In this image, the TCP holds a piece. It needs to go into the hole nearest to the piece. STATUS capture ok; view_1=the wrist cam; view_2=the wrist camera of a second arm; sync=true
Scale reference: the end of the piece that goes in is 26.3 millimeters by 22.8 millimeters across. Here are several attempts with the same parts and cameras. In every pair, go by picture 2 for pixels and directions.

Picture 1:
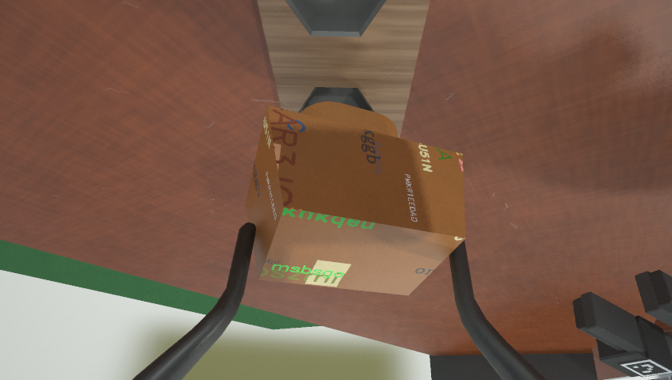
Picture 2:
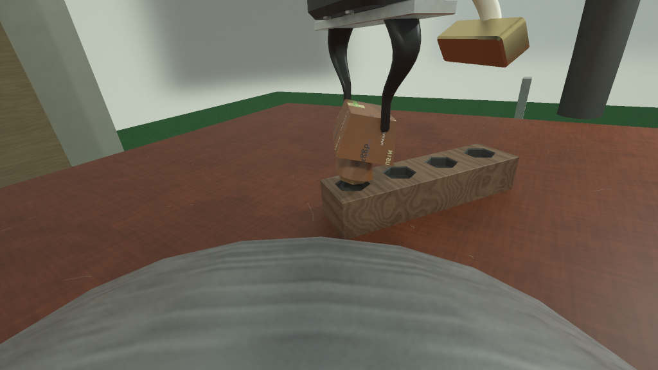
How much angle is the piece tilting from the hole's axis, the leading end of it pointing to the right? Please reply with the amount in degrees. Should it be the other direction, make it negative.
-14

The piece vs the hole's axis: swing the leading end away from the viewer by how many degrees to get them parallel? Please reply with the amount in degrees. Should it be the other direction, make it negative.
0

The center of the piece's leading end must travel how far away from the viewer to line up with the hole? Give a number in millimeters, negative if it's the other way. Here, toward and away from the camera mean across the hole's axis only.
2.7

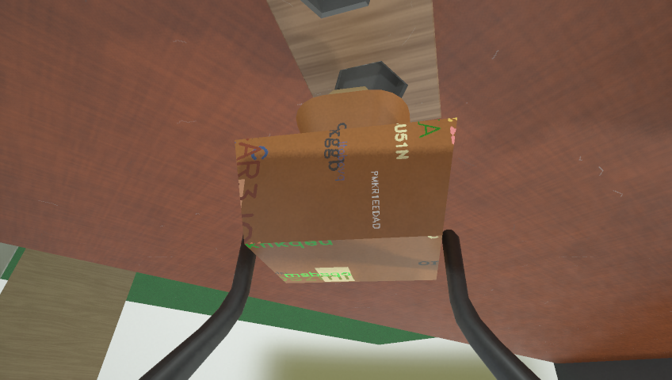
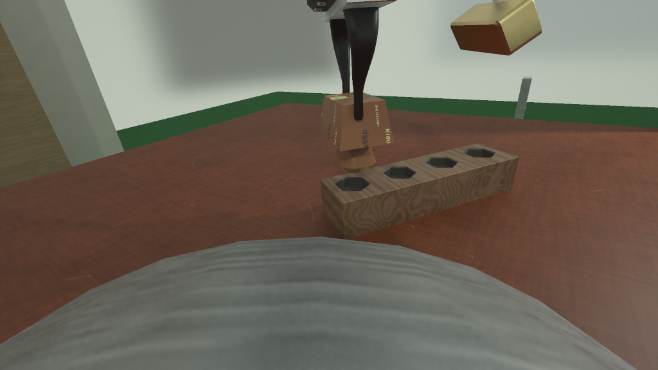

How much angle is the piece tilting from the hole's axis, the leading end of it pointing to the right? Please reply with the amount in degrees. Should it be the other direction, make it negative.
0

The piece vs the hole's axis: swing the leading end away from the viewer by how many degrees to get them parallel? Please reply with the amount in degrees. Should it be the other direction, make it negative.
0

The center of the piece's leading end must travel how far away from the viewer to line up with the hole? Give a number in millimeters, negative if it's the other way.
-5.8
